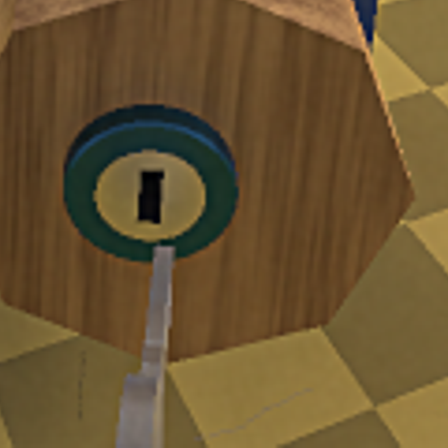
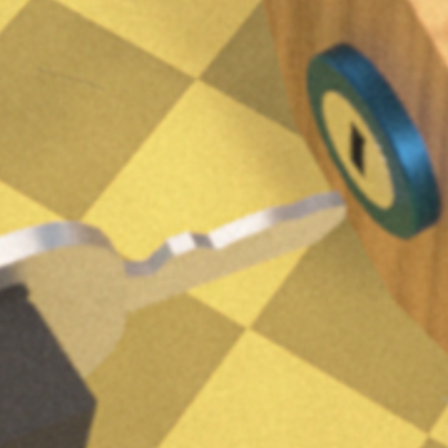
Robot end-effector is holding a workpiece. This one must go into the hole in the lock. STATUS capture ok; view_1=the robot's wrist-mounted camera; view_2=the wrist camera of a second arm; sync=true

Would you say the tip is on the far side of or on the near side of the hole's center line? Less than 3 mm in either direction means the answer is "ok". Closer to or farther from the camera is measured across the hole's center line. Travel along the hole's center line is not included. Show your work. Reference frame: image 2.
Image 2: tip at (341, 204), hole at (357, 149)
Image 1: tip at (164, 253), hole at (150, 196)
Let g be the gap along the axis, d the offset away from image 2's camera, and s the offset downward in image 2
s ≈ 4.0 mm
In image 2 it looks 4.1 mm out along the axis: 0.96 g + 0.29 d = 4.1
In image 1 it looks 1.4 mm across the axis (right is positive): -0.53 d + 0.85 s = 1.4
Solving: g = 3.1 mm, d = 3.8 mm
So: far side
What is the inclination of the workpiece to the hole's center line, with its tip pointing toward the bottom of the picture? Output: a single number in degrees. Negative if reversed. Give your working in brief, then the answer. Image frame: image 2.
Tip at (341, 204)
30 mm back along its center line: (63, 306)
If it were straight, that would be at (81, 351)
The difference has a component of 47.2 px toward the top of the picture
At about 10.35 px/mm, that's 47.2 / 10.35 = 4.6 mm
Its tail end leans asin(4.6 / 30) = 9° that way, so its tip points toward the bottom of the picture
So: 9
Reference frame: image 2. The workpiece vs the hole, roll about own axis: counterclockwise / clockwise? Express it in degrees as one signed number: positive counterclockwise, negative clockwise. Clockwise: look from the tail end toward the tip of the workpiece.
4
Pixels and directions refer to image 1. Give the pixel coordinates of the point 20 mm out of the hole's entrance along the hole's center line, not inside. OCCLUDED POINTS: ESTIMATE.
(157, 350)
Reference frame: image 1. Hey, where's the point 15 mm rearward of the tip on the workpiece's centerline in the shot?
(154, 360)
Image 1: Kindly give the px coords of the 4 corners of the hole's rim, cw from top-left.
(140, 168), (163, 170), (159, 223), (136, 221)
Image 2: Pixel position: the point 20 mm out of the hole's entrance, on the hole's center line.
(186, 244)
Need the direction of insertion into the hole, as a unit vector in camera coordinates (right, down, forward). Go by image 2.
[0.82, -0.40, 0.41]
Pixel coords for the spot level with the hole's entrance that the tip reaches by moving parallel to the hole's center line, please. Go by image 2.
(367, 189)
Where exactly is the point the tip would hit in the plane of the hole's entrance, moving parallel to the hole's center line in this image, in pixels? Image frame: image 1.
(163, 231)
